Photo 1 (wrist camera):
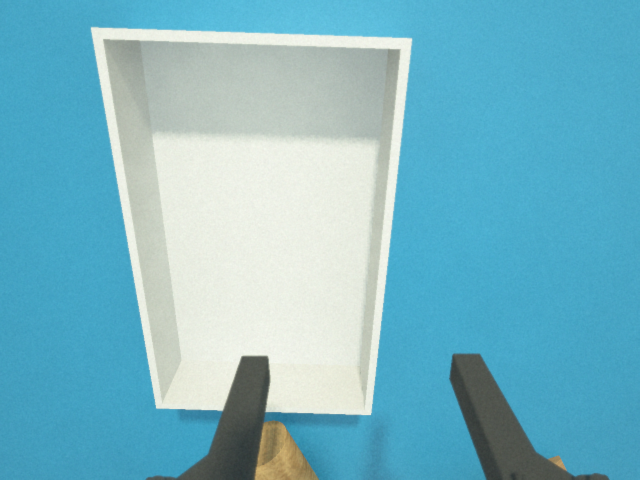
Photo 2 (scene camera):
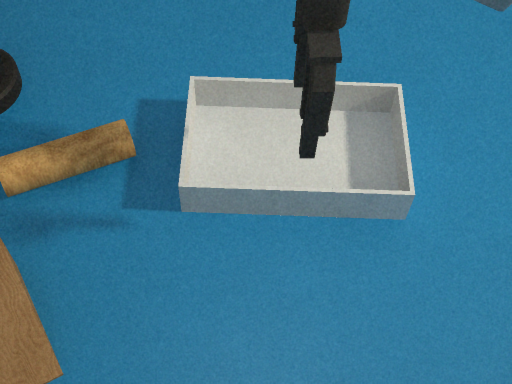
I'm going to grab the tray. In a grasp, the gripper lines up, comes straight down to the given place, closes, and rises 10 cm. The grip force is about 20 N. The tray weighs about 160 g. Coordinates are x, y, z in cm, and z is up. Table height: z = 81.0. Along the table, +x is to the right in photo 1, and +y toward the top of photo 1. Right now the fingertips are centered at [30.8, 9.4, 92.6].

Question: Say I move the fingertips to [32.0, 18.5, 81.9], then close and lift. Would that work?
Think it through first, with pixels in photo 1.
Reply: Open fingertips: [311, 63] and [440, 60]
Their height above the table: 0.9 cm
Way in: clear.
The fingers overlap it by 3.2 cm from their tips.
Width at the pads: 0.3 cm
Once gripped, the pads press on it head-on.
Weight: about 160 g
Center of mass: [265, 236], 11.0 cm horizontally from the middle of where it's gripped
The pads can hold that.
Answer: Yes

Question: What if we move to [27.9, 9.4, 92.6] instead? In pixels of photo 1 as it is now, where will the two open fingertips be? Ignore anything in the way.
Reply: [184, 368] and [364, 366]

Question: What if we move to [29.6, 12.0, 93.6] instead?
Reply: [219, 324] and [428, 322]

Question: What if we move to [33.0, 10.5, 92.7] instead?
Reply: [335, 346] and [524, 344]

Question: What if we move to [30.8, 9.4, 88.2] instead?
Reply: [281, 298] and [423, 296]

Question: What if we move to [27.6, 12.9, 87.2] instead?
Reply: [203, 213] and [349, 211]

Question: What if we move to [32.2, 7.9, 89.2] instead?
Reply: [313, 342] and [458, 340]

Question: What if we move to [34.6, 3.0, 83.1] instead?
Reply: [355, 344] and [458, 343]
